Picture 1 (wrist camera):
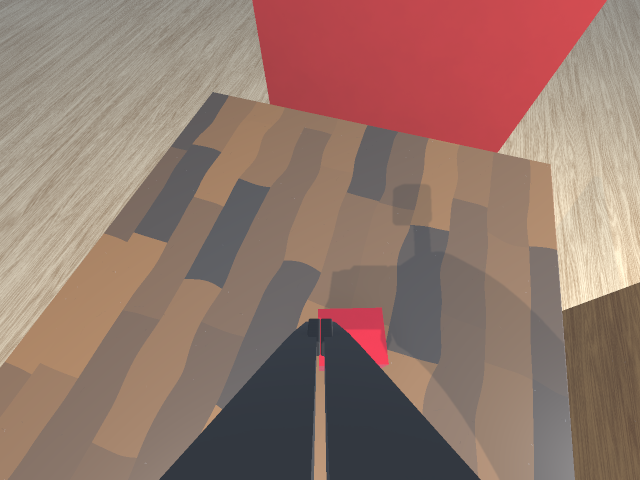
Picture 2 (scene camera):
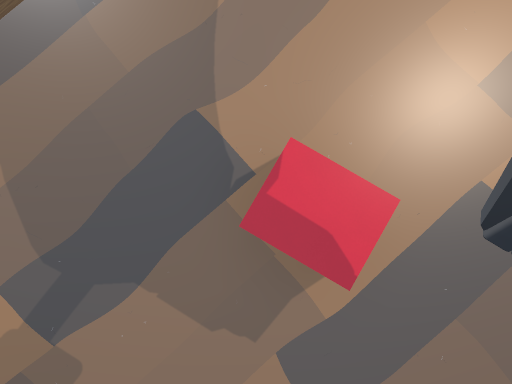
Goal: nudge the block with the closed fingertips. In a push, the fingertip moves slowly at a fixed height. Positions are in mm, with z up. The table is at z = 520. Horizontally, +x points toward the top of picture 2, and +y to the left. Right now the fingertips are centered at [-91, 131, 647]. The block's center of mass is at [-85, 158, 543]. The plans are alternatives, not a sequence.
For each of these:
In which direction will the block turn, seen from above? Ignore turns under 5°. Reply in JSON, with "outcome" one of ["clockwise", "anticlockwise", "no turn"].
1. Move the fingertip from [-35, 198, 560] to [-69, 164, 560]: {"outcome": "clockwise"}
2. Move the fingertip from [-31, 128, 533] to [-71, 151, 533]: {"outcome": "no turn"}
